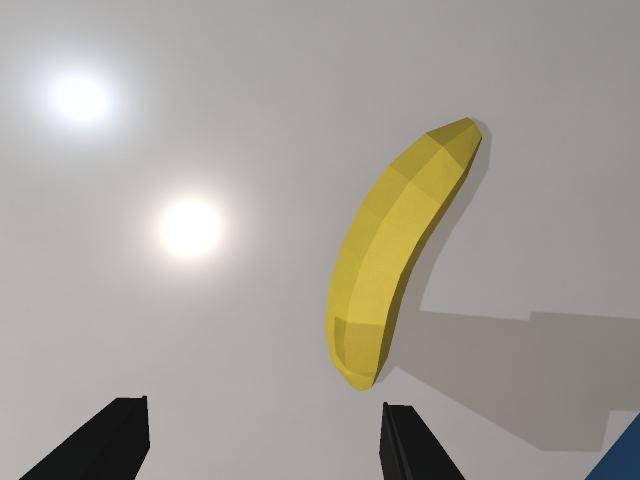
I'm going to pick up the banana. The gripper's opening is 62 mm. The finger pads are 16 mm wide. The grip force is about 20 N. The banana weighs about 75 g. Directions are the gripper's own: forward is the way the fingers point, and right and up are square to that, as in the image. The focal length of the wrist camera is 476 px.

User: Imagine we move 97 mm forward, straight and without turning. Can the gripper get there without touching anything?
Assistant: No

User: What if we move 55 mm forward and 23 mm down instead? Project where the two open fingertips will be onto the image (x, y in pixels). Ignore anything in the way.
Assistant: (199, 385) and (357, 389)

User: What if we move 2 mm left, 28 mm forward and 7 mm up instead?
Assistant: (171, 347) and (364, 353)

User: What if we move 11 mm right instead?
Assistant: (192, 423) and (423, 429)

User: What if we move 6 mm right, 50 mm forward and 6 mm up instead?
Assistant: (211, 322) and (380, 327)

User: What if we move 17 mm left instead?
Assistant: (83, 419) and (317, 426)
